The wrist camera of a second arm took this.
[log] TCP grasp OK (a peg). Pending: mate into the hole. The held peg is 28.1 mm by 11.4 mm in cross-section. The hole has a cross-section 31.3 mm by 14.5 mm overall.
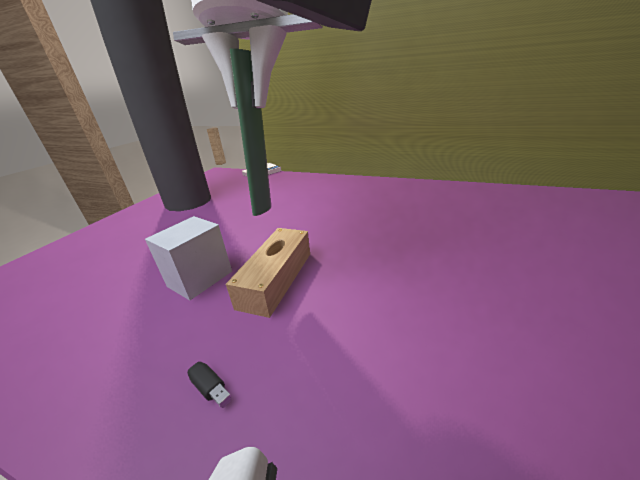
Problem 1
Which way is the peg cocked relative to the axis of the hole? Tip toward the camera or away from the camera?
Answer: toward
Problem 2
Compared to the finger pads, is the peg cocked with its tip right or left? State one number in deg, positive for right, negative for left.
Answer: -2
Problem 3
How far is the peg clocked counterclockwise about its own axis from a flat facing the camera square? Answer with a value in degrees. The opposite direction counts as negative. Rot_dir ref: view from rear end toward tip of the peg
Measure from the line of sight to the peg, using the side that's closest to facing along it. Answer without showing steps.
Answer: -32
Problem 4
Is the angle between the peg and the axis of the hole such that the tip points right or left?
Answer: left
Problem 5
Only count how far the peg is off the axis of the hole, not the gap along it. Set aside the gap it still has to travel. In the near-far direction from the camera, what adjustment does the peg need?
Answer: Move it farther from the camera.
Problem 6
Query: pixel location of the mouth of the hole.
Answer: [275, 247]
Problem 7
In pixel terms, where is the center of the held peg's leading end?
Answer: [262, 210]
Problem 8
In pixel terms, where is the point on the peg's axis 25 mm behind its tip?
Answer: [259, 183]
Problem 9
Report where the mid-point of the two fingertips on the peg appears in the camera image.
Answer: [248, 107]
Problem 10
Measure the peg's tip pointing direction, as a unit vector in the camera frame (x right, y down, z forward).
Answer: [0.01, 0.88, 0.47]
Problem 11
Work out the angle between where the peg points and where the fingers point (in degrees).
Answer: 9°
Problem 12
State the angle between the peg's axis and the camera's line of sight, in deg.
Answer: 69°
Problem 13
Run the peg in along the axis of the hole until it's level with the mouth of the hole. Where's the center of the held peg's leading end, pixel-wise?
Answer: [271, 254]
